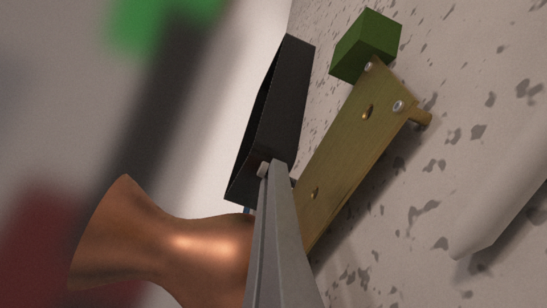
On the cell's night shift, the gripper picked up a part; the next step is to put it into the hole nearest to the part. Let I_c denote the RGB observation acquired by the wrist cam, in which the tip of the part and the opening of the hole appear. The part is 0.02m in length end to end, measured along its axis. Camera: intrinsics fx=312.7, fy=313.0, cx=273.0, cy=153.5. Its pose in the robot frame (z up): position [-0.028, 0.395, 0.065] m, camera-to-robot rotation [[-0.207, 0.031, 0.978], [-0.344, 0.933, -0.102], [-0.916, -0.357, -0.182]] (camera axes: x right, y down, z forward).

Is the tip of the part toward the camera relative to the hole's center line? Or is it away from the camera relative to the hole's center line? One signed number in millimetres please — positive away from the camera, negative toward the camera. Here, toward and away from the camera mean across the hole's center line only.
+1.3

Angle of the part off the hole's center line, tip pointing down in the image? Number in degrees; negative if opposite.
+4

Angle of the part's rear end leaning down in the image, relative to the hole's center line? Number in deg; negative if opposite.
-4

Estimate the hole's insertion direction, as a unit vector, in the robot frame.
[0.00, 0.00, -1.00]

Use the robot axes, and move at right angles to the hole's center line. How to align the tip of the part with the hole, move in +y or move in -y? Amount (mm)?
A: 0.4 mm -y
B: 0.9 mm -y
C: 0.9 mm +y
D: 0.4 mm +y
C

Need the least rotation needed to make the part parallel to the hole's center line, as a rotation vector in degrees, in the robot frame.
[-4, -6, 0]

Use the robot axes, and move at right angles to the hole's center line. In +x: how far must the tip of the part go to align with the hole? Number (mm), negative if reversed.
-1.3

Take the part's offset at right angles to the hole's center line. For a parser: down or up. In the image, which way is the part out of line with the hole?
up

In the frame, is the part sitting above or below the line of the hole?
Above

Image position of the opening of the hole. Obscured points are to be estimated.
[314, 193]

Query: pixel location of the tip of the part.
[295, 184]

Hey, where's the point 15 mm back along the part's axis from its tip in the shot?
[268, 171]

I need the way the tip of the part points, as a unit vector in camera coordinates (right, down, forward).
[0.91, 0.42, 0.08]

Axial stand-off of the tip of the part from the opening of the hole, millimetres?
10.3 mm

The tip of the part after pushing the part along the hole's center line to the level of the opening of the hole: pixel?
[314, 191]

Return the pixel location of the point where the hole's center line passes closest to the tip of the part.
[295, 186]
